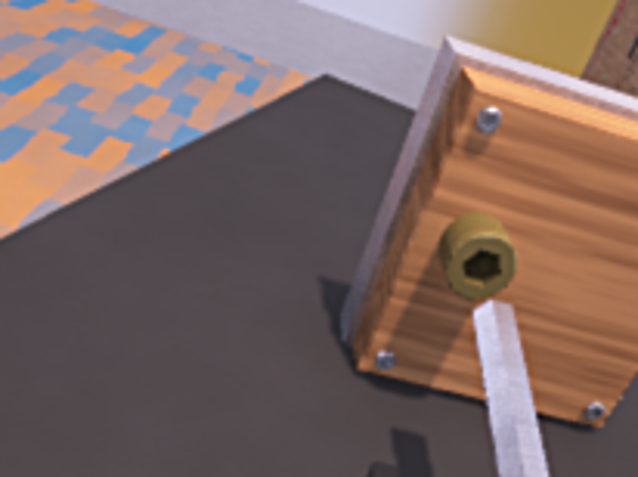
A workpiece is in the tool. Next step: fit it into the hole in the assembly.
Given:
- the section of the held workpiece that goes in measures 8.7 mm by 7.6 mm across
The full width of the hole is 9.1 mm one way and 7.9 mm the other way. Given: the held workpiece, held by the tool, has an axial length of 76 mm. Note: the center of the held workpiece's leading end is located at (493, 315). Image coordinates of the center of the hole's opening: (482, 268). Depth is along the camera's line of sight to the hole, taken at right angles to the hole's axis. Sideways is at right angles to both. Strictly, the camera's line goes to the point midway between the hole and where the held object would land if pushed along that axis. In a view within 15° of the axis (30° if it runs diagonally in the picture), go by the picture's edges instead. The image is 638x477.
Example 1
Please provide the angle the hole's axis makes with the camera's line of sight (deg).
30
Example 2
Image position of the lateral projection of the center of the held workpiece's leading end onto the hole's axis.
(497, 303)
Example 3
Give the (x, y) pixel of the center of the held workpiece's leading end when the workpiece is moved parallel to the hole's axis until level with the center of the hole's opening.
(478, 279)
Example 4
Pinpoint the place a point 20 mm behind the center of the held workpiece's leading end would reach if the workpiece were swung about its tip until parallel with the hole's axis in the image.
(515, 369)
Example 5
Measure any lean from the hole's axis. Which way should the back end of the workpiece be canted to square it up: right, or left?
It should be canted right.
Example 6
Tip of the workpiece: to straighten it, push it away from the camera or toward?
Away
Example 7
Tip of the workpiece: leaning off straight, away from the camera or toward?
Toward
